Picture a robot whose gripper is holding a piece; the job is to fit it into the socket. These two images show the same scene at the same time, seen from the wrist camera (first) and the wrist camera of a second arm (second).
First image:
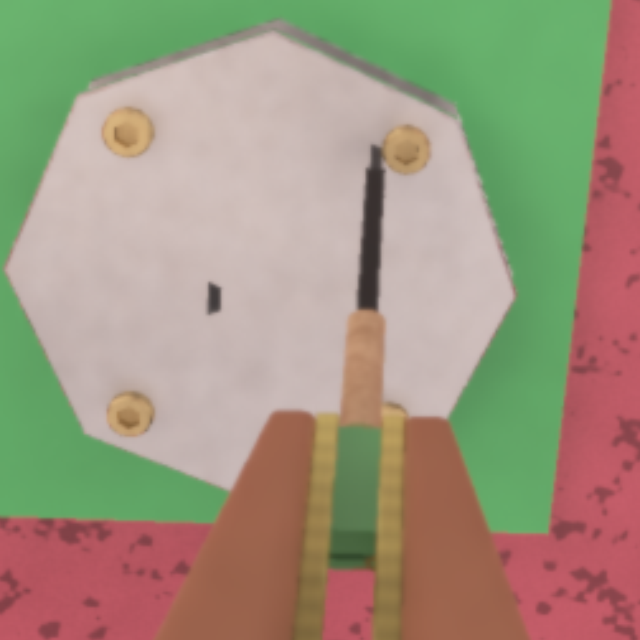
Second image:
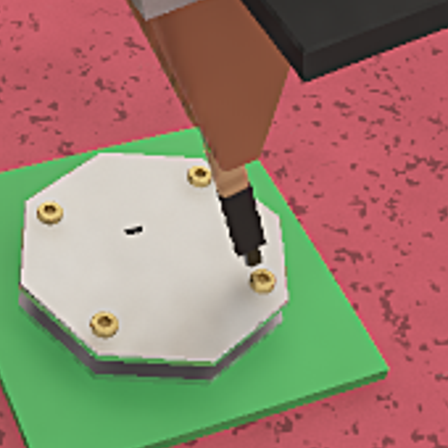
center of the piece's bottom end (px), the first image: [376, 155]
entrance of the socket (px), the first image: [214, 298]
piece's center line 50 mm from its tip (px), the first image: [358, 446]
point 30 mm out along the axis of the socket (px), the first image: [180, 399]
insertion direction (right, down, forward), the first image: [-0.08, -0.33, 0.94]
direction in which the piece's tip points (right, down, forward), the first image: [-0.03, -0.64, 0.77]
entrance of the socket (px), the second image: [133, 230]
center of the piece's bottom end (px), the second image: [255, 264]
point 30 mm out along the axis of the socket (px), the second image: [145, 145]
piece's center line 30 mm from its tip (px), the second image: [235, 194]
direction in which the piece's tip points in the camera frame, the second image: [0.35, 0.44, 0.83]
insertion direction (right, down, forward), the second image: [0.02, 0.56, 0.83]
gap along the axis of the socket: 2.9 mm
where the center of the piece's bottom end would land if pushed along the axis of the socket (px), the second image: [253, 271]
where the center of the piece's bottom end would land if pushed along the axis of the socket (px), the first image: [376, 149]
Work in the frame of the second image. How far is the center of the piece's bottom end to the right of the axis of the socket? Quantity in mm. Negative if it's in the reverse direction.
31.2
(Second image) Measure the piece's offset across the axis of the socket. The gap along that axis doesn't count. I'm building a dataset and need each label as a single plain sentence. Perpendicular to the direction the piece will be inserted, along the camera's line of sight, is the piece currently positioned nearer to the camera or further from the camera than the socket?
It is positioned nearer to the camera.
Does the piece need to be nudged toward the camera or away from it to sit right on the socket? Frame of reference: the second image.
Away from it
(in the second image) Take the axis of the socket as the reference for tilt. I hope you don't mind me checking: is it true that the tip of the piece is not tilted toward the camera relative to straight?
Yes
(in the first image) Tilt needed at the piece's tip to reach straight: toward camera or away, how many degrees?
Away, 20°
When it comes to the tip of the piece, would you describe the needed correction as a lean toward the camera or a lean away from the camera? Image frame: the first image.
Away
